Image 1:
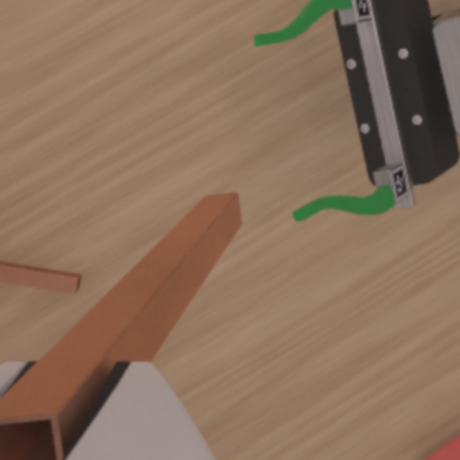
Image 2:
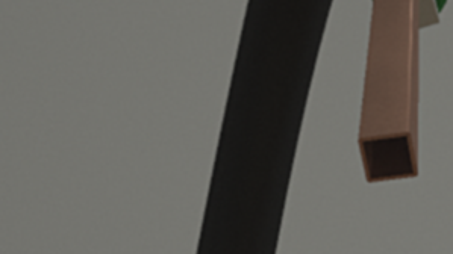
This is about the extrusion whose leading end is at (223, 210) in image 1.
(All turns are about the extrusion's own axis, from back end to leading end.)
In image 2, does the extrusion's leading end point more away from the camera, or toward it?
toward
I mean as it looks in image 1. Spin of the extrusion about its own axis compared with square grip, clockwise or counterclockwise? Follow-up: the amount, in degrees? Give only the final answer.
counterclockwise, 6.3°
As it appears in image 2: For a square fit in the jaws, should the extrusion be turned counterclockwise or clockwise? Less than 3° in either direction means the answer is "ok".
counterclockwise
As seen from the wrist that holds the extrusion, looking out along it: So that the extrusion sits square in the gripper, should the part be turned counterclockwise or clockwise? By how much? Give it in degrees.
clockwise, 6.3°
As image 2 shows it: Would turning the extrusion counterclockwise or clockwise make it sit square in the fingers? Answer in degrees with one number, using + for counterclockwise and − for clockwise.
6.3
